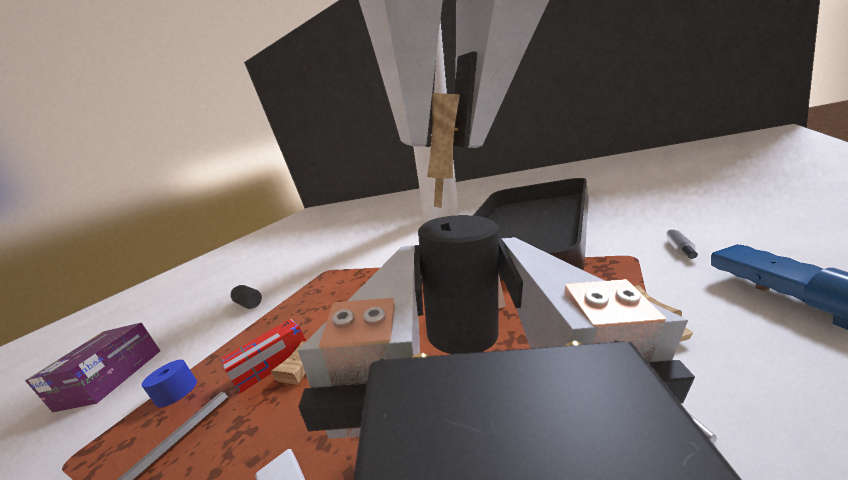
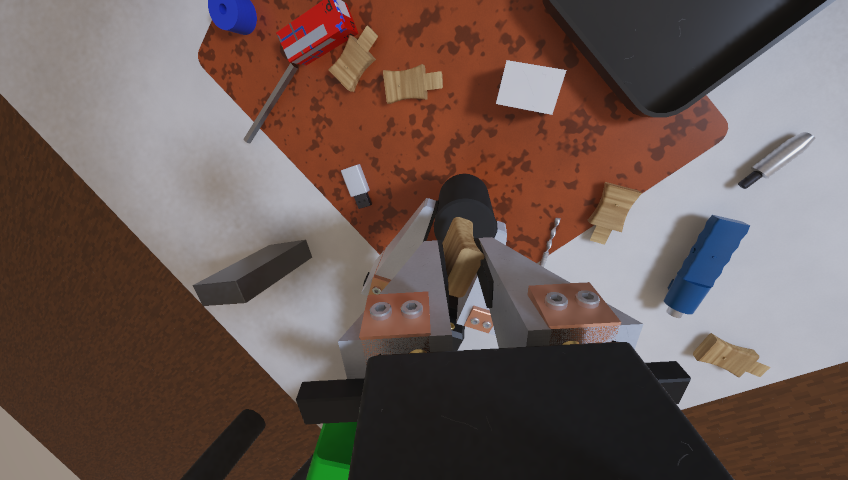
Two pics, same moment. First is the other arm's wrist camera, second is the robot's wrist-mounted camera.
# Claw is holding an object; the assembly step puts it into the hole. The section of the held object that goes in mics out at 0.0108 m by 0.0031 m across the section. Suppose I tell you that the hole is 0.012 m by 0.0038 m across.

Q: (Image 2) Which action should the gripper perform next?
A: Tilt the object's back end 6.8° left and 2.6° to the near side, pivoting on its leading end. Turn it 3.1° counterclockwise, as seen from its back end. Move the object 1.3 mm right and 4.2 mm to the far side. Then guide it straight in.
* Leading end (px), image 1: (437, 204)
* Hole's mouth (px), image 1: (445, 227)
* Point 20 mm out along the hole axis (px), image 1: (442, 179)
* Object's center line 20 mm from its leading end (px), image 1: (440, 156)
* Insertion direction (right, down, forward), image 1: [0.08, 0.94, 0.34]
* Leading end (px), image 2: (452, 227)
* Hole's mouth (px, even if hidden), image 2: (454, 228)
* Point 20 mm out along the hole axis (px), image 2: (454, 244)
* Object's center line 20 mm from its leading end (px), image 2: (456, 246)
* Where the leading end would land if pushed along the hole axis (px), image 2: (452, 220)
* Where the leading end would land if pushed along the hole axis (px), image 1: (438, 225)
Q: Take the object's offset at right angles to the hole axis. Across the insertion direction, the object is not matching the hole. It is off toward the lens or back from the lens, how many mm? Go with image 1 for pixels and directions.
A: Back from the lens, 3.5 mm.
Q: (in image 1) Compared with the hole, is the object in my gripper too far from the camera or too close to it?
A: It's too far from the camera.
